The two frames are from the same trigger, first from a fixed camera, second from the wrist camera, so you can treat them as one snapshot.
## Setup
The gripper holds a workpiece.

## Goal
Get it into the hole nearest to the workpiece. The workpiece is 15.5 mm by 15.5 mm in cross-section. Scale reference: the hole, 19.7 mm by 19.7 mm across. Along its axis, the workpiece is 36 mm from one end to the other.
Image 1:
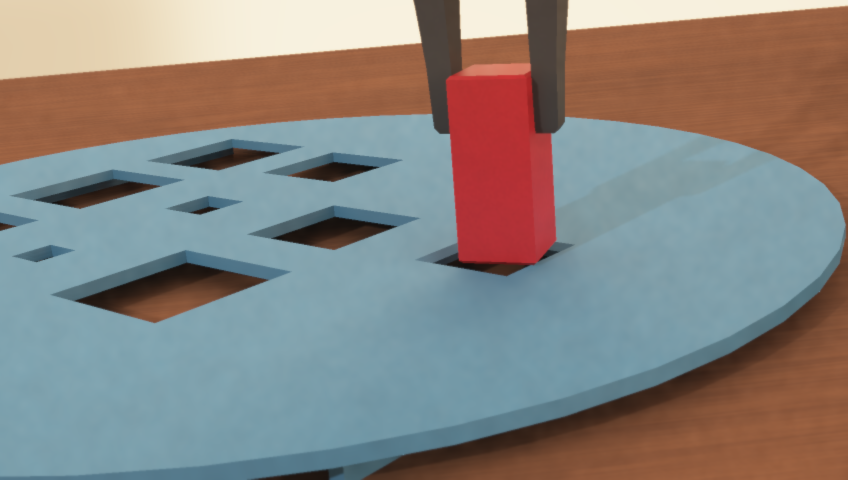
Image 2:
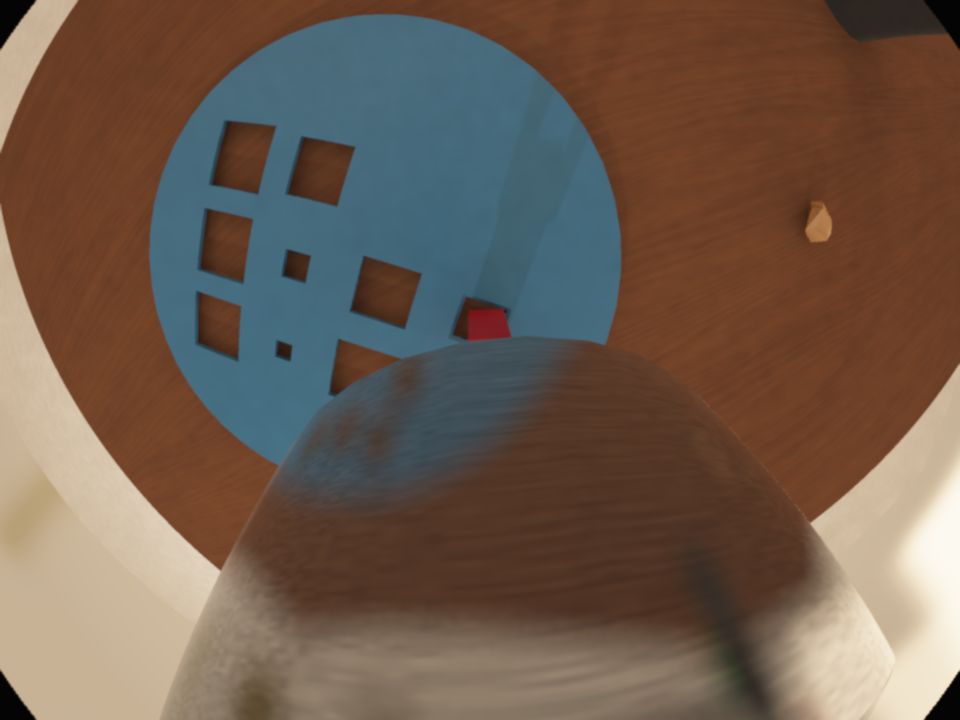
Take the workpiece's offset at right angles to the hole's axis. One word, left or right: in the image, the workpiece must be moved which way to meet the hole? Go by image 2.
left
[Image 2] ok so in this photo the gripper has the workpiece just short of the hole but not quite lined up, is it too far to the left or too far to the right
too far to the right
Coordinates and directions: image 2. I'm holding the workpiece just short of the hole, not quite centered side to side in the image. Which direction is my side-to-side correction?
Leftward.
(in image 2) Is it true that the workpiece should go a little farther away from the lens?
No
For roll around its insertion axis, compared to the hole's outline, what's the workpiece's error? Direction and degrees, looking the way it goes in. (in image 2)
Counterclockwise 20°
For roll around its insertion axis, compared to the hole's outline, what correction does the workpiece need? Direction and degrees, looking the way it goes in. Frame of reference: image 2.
Clockwise 20°
